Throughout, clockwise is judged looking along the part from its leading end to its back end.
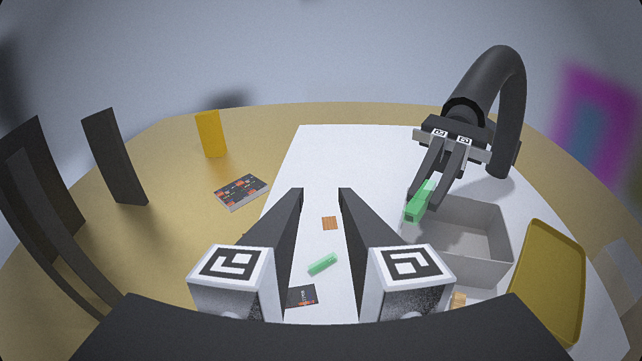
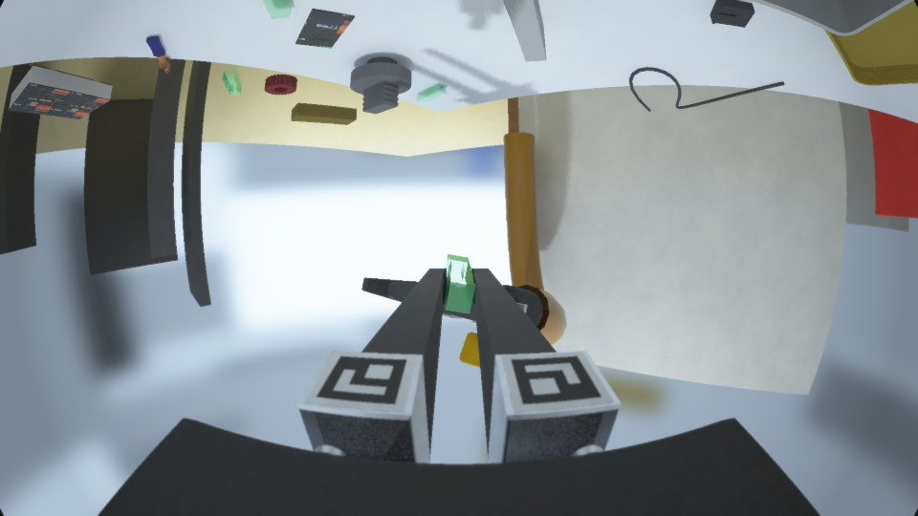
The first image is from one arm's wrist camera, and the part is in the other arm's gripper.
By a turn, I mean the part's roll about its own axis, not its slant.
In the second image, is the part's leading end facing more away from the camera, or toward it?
Away

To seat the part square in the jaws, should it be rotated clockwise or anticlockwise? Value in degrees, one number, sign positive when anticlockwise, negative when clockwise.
-11
